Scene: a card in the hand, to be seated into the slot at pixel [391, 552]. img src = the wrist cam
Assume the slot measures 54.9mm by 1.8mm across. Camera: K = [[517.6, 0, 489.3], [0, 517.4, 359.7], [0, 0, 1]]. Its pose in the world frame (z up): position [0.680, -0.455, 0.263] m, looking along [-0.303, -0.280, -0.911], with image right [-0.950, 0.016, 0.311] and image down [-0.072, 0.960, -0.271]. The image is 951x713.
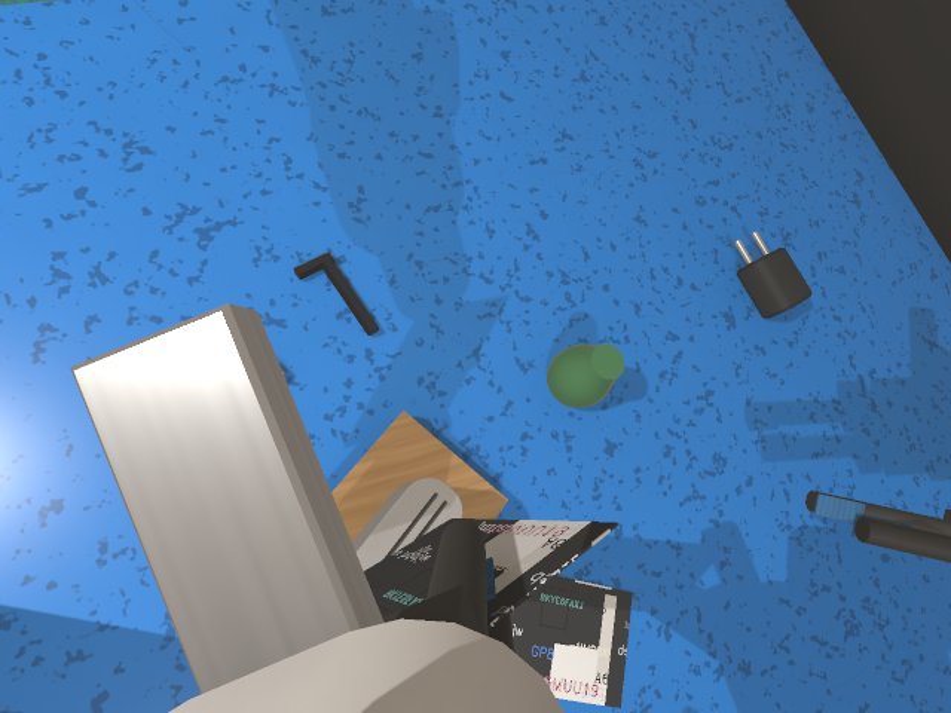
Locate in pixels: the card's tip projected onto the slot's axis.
[395, 555]

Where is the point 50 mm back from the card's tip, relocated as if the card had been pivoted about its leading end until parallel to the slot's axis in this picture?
[416, 570]

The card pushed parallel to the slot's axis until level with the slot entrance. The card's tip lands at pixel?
[386, 553]

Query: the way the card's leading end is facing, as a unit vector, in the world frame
[0.25, -0.01, -0.97]

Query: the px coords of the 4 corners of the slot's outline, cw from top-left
[434, 492], [438, 495], [342, 619], [338, 616]

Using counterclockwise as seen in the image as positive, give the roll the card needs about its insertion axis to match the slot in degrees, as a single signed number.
25

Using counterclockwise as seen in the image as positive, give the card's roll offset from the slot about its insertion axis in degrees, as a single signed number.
-25

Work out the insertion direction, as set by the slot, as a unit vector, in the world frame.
[0.00, 0.00, -1.00]

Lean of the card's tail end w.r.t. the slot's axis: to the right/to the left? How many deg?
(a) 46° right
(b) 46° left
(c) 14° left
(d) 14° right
d

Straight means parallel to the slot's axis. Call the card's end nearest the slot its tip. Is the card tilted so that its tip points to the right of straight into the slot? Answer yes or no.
no

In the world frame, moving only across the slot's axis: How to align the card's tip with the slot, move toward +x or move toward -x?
-x

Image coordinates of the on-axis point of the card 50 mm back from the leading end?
[460, 569]

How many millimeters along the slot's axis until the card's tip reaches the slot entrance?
Hard to tell when looking along the axis: roughly 0 to 21 mm. A look from the side would help.

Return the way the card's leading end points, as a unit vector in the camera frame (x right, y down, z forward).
[-0.54, 0.24, 0.81]

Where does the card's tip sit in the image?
[390, 556]
